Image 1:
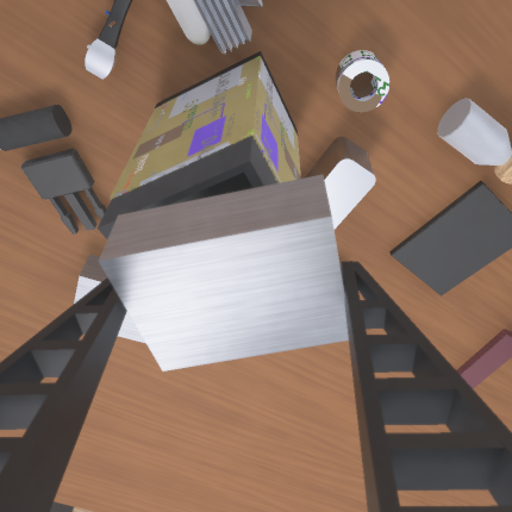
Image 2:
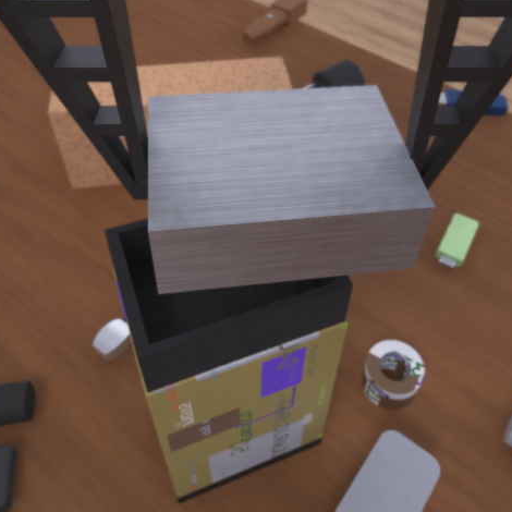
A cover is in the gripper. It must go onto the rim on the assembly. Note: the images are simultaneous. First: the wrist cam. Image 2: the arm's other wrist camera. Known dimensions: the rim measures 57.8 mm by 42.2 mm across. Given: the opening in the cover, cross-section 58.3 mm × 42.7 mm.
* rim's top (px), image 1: [204, 244]
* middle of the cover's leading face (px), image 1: [239, 256]
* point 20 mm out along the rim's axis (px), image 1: [197, 282]
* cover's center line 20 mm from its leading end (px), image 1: [236, 298]
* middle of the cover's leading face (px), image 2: [274, 210]
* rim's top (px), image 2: [224, 256]
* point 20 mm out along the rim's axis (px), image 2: [221, 207]
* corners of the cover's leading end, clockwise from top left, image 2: [156, 160], [363, 147], [412, 269], [158, 294]
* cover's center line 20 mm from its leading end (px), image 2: [279, 154]
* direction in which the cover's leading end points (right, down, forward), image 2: [-0.05, 0.71, 0.71]
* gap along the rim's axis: 13.9 mm
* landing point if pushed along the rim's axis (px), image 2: [273, 243]
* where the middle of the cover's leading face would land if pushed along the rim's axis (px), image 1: [241, 231]
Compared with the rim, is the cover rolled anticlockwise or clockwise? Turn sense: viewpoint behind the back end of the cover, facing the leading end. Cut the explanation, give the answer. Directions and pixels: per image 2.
clockwise
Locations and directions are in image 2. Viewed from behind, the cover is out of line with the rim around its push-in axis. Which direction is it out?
Clockwise
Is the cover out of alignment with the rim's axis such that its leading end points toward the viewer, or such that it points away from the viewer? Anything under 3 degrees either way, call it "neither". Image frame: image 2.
neither
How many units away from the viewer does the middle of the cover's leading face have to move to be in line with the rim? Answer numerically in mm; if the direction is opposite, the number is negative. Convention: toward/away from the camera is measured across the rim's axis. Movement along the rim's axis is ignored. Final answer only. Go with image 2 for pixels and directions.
-4.3
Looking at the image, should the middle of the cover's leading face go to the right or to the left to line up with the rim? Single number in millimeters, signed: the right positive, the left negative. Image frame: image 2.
-13.6
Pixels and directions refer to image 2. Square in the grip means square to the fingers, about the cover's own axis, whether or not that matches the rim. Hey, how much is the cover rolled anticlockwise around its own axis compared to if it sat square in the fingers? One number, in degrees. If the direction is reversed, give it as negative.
9
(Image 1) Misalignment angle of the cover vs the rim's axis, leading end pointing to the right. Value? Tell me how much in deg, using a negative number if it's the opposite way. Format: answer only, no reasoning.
-1
